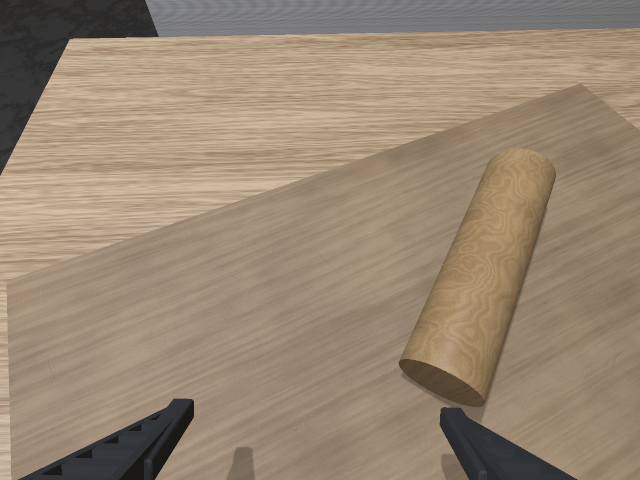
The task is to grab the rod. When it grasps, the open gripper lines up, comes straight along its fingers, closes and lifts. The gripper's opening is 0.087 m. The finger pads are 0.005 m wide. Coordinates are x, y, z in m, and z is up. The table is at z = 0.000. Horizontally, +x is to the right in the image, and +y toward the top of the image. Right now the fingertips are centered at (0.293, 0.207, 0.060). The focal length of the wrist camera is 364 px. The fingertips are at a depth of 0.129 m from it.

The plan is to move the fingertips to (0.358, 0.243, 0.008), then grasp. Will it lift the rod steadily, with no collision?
Yes
